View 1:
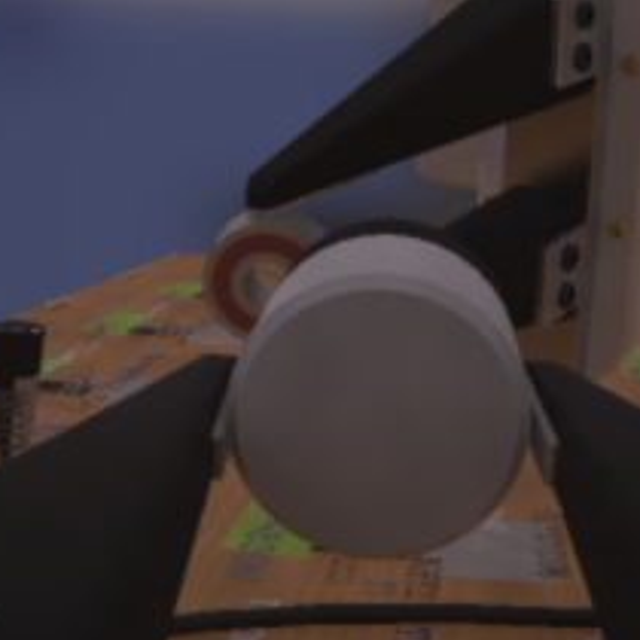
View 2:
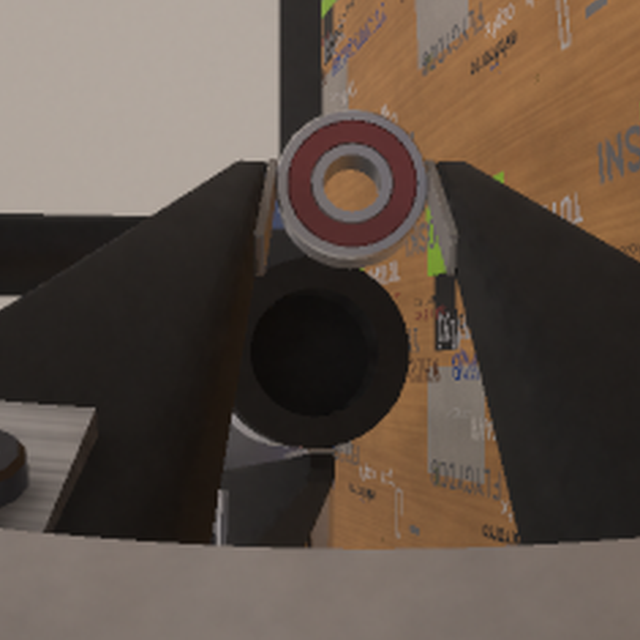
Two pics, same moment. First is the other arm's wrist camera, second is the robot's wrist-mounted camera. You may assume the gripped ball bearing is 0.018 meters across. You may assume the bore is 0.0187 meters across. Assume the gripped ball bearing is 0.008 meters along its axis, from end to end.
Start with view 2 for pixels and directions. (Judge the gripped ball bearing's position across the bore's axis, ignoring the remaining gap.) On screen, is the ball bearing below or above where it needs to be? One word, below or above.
above
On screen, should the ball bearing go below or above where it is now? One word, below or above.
below
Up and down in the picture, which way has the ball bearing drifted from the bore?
Up
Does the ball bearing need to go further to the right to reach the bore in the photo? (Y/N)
N
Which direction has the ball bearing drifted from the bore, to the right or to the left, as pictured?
It has drifted to the right.
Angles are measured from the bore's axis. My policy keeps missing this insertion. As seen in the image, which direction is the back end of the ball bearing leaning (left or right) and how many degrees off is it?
Left, 9 degrees
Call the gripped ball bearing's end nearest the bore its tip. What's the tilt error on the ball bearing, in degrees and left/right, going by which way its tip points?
9° right
